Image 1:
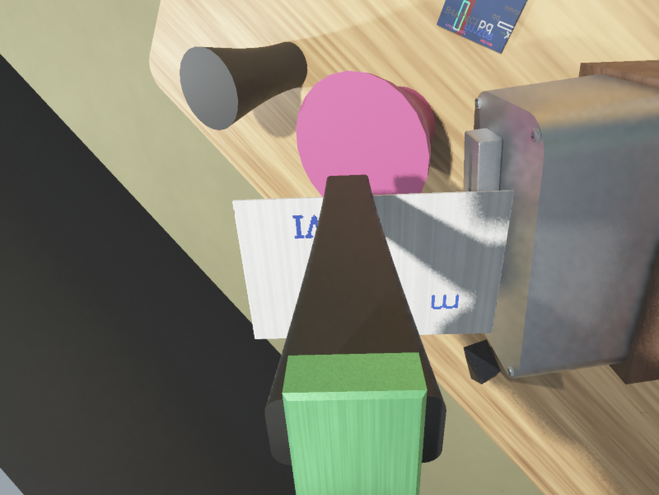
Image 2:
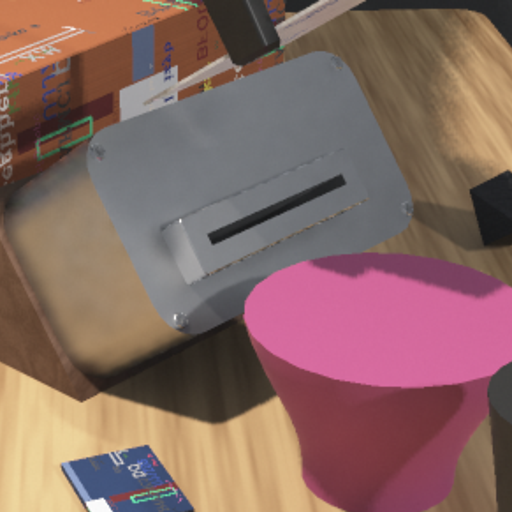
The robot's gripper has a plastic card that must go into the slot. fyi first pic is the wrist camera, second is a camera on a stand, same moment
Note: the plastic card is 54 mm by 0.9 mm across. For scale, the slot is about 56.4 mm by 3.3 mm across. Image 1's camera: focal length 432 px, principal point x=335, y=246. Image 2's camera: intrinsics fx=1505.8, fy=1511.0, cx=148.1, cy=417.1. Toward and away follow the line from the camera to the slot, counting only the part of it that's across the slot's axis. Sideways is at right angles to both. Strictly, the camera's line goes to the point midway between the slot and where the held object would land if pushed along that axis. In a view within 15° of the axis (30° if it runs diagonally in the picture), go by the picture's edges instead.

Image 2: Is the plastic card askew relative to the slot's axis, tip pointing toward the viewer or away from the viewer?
Away

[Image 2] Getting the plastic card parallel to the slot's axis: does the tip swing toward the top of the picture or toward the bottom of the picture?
Down

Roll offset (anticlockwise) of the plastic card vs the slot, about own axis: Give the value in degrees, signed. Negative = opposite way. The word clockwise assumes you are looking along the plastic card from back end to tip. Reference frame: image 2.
+2

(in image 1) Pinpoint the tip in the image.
x=502, y=267

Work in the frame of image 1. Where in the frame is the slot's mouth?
x=468, y=218

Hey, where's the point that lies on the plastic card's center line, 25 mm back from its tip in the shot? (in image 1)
x=426, y=269

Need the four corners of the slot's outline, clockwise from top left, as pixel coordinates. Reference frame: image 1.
x=469, y=151, x=472, y=154, x=468, y=277, x=466, y=273

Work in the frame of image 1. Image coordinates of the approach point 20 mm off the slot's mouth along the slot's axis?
x=421, y=225

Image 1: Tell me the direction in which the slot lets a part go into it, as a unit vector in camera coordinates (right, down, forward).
[0.99, -0.14, 0.00]

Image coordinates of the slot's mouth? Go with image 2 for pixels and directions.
x=279, y=208

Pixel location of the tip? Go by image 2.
x=216, y=72

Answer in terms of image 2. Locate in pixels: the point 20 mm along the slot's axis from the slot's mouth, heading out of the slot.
x=328, y=180

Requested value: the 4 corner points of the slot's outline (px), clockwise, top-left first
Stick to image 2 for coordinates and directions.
x=206, y=234, x=341, y=173, x=346, y=184, x=212, y=245

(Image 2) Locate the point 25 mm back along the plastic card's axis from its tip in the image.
x=273, y=40

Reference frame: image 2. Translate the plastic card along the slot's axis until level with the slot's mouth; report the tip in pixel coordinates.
x=211, y=76

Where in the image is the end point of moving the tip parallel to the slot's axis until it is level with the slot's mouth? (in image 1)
x=509, y=266

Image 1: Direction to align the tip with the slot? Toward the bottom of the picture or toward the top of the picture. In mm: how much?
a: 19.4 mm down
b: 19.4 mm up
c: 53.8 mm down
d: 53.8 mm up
b

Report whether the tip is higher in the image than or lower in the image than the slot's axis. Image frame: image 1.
Lower
